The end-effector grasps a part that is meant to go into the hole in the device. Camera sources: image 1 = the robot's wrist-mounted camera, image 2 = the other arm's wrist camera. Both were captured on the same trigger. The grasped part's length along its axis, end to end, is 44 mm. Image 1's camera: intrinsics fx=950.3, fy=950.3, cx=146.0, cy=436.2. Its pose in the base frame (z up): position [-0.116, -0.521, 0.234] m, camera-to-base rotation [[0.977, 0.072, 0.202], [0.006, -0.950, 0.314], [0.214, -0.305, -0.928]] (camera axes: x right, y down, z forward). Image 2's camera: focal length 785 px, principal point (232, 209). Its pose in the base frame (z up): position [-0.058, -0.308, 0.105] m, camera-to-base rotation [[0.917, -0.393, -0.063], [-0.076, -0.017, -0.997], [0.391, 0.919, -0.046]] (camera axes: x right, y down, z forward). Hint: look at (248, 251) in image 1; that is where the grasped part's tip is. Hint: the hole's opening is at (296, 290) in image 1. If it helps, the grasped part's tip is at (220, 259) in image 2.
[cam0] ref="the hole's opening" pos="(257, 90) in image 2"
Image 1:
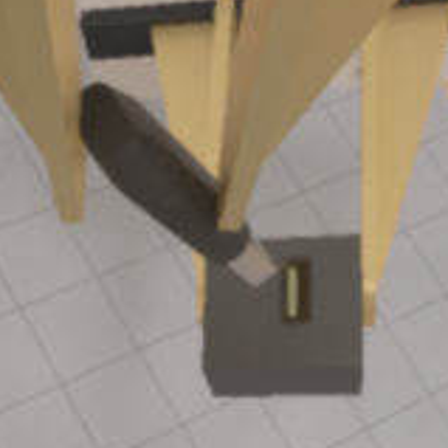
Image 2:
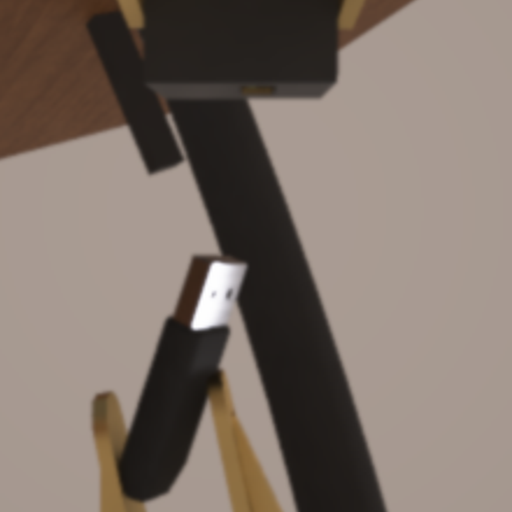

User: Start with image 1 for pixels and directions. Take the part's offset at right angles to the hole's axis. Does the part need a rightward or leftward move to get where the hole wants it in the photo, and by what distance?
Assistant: Rightward, 7.0 mm

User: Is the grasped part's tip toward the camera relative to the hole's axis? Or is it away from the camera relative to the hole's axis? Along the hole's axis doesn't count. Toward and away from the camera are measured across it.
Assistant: toward

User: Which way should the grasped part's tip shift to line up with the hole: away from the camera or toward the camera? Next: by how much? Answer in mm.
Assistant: away, 4.0 mm

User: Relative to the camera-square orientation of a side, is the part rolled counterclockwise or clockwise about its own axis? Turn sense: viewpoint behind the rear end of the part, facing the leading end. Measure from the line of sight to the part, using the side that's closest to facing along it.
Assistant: clockwise

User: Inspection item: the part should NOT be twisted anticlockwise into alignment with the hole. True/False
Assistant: True

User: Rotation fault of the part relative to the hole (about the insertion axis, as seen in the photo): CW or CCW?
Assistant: CCW

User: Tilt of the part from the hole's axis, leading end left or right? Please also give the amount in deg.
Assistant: right, 18.3 degrees

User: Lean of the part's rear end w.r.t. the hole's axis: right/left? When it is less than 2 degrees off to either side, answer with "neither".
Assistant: left

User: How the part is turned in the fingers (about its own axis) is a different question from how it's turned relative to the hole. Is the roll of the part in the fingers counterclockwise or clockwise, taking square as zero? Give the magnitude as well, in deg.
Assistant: counterclockwise, 30.8 degrees
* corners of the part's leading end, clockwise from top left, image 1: (220, 233), (242, 215), (277, 270), (254, 288)
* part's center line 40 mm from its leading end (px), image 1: (119, 138)
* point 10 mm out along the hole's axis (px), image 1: (294, 268)
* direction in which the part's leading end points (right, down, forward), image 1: [0.49, 0.18, 0.85]
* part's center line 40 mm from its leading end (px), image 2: (152, 466)
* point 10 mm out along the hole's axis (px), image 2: (257, 150)
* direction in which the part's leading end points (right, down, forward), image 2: [0.31, -0.94, -0.10]
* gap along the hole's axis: 28.9 mm
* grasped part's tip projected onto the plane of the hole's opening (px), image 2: (221, 93)
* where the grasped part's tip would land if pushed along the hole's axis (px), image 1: (262, 316)

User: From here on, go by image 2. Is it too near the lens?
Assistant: No
